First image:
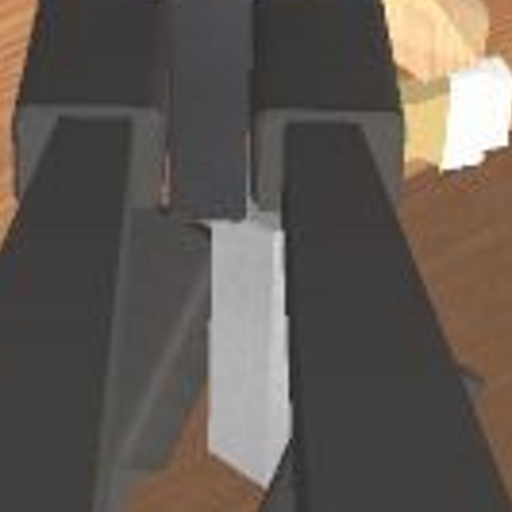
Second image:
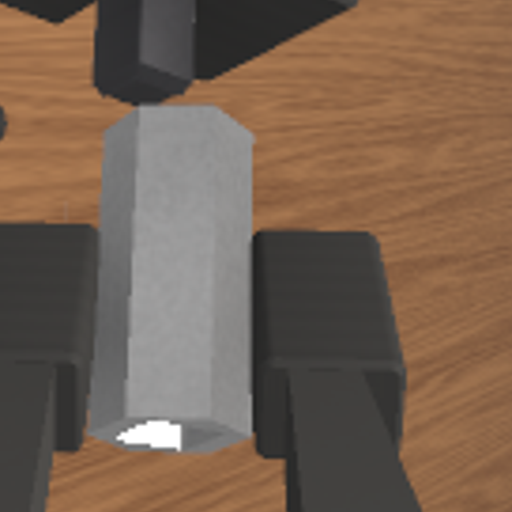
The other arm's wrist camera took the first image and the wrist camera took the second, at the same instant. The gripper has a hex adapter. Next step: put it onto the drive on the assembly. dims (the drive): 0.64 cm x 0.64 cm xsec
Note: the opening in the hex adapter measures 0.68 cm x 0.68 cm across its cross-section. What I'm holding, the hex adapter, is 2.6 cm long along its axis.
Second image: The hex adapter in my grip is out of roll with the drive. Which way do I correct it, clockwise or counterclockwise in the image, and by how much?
Clockwise, by 11°.
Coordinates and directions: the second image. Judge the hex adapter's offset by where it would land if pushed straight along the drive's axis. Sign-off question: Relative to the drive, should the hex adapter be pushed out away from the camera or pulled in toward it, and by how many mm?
In toward the camera, 6 mm
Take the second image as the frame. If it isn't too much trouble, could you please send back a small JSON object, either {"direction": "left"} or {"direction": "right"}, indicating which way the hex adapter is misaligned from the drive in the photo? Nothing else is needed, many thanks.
{"direction": "right"}
